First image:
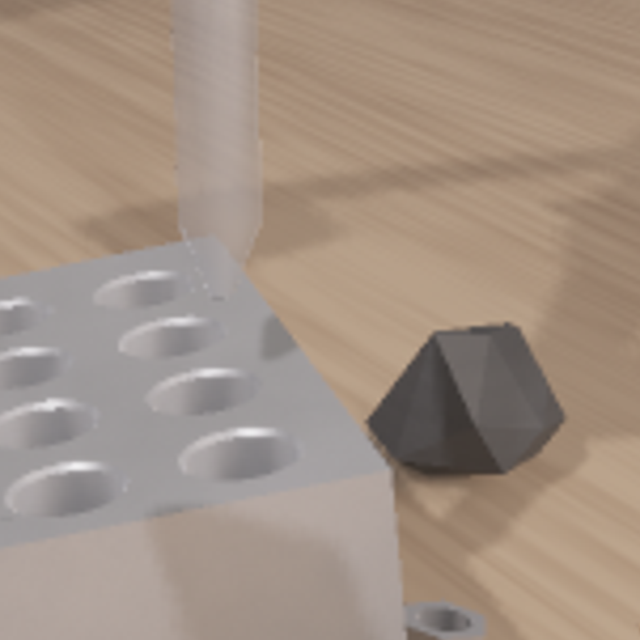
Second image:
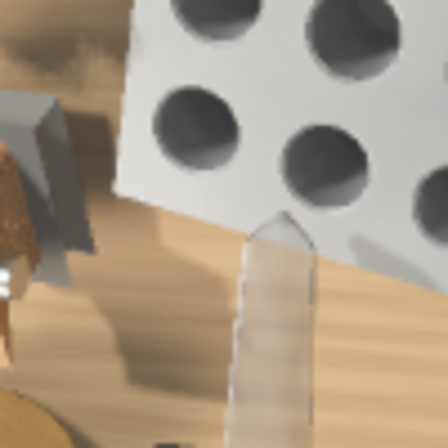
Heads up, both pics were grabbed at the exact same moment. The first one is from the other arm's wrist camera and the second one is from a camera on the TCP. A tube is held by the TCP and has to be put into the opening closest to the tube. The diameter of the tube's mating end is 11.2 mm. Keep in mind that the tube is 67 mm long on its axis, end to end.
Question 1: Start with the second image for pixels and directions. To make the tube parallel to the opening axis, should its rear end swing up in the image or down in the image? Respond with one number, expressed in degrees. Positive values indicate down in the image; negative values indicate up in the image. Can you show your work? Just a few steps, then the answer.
Leading end at (282, 216)
50 mm back along its center line: (268, 442)
If it were straight, that would be at (164, 373)
The difference has a component of 65.7 px down in the image
At about 6.67 px/mm, that's 65.7 / 6.67 = 9.9 mm
Its rear end leans asin(9.9 / 50) = 11° that way, so its leading end points up in the image
So: -11

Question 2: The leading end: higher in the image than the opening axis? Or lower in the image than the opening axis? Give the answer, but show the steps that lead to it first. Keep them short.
Leading end at (282, 216), opening at (326, 169)
Gap along the axis ≈ 14.2 mm
Pushed straight in, it lands at (306, 184)
Its miss has a component of 16.7 px down in the image
Scale that way ≈ 5.58 px/mm
Offset = 16.7 / 5.58 = 3.0 mm
So: Lower

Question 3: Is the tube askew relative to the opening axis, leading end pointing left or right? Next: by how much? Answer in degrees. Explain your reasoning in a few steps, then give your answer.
Leading end at (282, 216)
50 mm back along its center line: (268, 442)
If it were straight, that would be at (164, 373)
The difference has a component of 94.7 px right
At about 7.58 px/mm, that's 94.7 / 7.58 = 12.5 mm
Its rear end leans asin(12.5 / 50) = 14° that way, so its leading end points left
So: 14 deg left

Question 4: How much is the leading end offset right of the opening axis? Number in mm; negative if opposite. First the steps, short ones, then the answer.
Leading end at (282, 216), opening at (326, 169)
Gap along the axis ≈ 14.2 mm
Pushed straight in, it lands at (306, 184)
Its miss has a component of 20.0 px left
Scale that way ≈ 5.75 px/mm
Offset = 20.0 / 5.75 = 3.5 mm
So: -3.5
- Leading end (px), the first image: (221, 297)
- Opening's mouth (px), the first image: (204, 391)
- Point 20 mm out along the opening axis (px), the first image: (186, 256)
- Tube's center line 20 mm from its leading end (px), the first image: (217, 148)
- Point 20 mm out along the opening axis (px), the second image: (292, 215)
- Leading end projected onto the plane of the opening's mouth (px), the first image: (233, 393)
